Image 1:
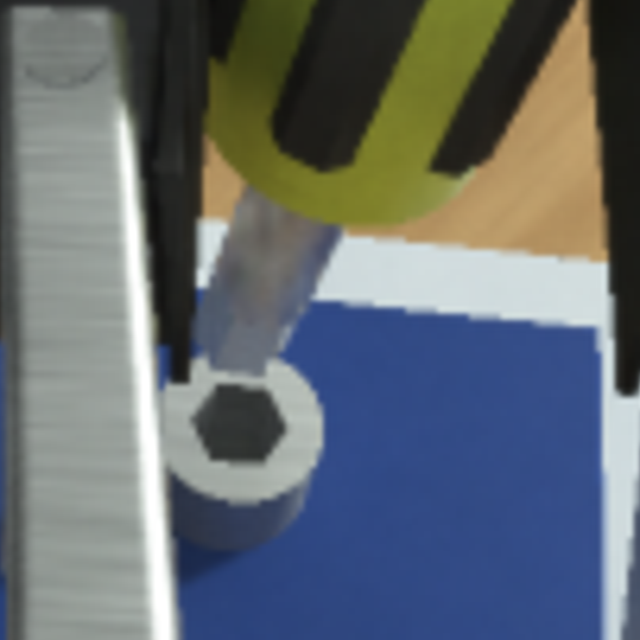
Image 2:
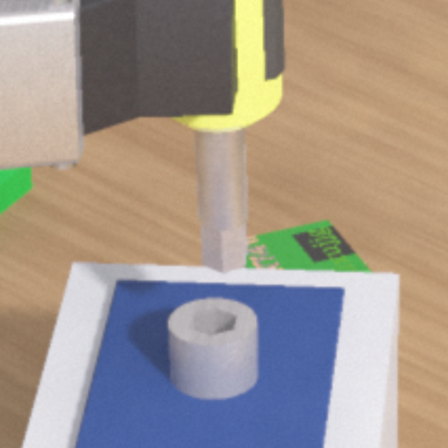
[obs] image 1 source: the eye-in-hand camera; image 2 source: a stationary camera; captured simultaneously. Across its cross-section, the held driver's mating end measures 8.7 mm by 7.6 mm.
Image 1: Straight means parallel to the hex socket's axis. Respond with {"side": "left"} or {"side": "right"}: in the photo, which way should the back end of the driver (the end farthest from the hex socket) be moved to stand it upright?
{"side": "left"}
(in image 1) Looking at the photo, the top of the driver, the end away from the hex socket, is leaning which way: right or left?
right
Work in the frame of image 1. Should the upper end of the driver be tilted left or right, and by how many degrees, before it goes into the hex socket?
Left, 6 degrees
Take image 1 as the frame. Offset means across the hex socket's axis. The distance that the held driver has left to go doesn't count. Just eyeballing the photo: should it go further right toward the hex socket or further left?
It should go further right.
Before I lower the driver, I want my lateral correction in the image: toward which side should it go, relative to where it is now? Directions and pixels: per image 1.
The right.
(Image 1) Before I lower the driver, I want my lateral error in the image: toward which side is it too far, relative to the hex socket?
The left.
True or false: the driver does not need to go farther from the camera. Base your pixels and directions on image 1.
True
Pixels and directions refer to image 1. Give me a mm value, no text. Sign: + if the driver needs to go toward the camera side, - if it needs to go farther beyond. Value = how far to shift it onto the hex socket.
2.0
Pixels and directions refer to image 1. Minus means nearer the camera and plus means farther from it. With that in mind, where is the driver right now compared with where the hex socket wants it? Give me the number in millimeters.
+2.0 mm
